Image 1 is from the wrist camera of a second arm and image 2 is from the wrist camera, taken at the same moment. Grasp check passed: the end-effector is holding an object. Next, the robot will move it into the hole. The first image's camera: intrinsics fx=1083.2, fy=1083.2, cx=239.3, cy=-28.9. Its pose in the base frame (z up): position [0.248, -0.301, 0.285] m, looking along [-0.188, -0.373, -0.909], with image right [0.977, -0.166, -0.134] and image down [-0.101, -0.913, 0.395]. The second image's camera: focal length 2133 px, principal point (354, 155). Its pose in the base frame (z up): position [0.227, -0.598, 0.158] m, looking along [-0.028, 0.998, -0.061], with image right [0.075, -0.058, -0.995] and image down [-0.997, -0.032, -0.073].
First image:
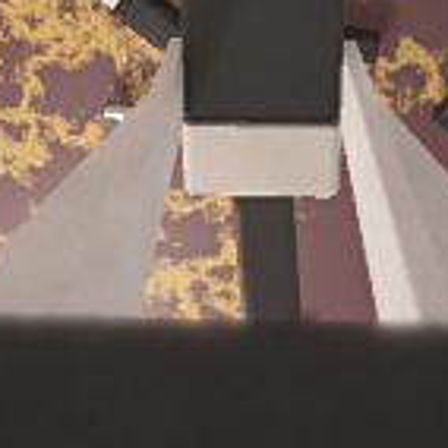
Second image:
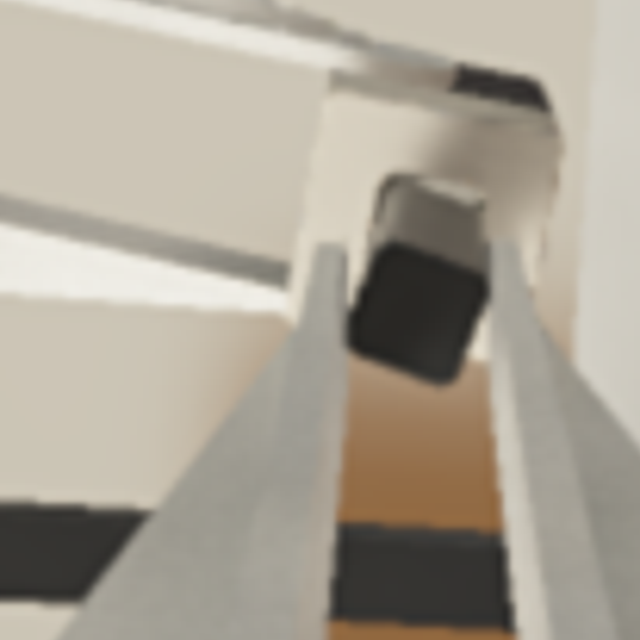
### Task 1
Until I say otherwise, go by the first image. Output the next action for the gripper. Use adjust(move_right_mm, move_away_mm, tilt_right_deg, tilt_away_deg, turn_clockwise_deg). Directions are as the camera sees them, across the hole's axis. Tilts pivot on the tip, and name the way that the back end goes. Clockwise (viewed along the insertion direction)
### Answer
adjust(-0.1, 0.1, -4, 2, -10)
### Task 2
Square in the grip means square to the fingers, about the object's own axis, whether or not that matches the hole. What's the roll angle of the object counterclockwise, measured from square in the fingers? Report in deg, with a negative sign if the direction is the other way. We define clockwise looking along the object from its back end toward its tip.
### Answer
-21.7
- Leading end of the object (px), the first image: (261, 185)
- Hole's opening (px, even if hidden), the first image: (261, 158)
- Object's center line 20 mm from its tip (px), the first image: (269, 292)
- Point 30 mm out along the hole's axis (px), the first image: (259, 315)
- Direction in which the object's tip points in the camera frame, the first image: [-0.07, -0.95, -0.29]
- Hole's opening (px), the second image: (424, 229)
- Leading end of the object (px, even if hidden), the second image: (423, 239)
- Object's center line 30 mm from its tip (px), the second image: (418, 294)
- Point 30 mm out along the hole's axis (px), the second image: (424, 309)
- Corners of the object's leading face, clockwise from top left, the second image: (397, 181), (482, 213), (449, 297), (365, 265)
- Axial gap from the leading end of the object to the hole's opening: 5 mm
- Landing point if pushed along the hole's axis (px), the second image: (423, 228)
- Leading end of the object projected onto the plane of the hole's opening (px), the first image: (262, 158)
